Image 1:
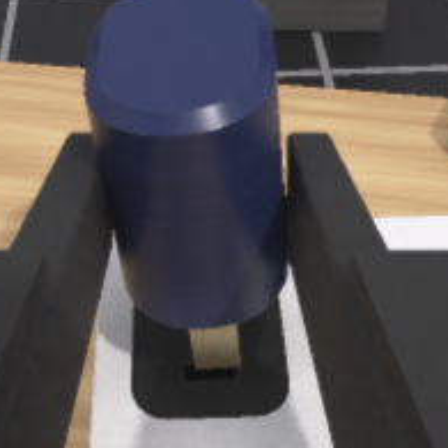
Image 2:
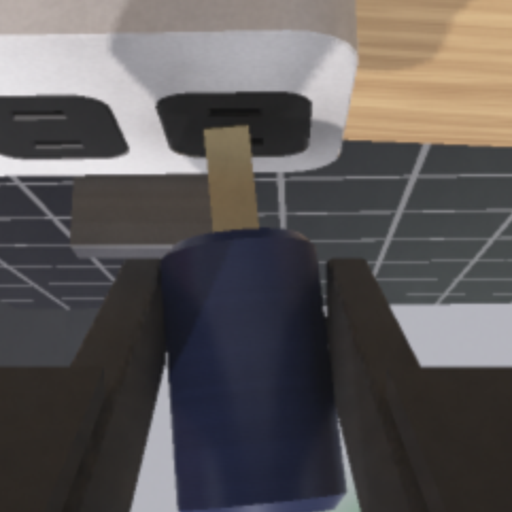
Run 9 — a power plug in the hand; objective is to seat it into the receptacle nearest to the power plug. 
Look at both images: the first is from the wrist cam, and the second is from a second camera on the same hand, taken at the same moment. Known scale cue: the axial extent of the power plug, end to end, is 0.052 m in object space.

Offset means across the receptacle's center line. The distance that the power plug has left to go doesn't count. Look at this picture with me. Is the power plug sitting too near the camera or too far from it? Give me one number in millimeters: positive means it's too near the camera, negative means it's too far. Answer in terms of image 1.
+1 mm
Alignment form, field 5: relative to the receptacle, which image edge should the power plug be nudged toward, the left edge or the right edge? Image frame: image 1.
Left edge
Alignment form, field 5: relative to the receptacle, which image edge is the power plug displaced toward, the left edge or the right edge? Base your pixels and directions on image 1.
Right edge
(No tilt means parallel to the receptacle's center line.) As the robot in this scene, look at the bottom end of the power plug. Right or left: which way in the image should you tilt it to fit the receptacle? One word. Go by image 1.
left
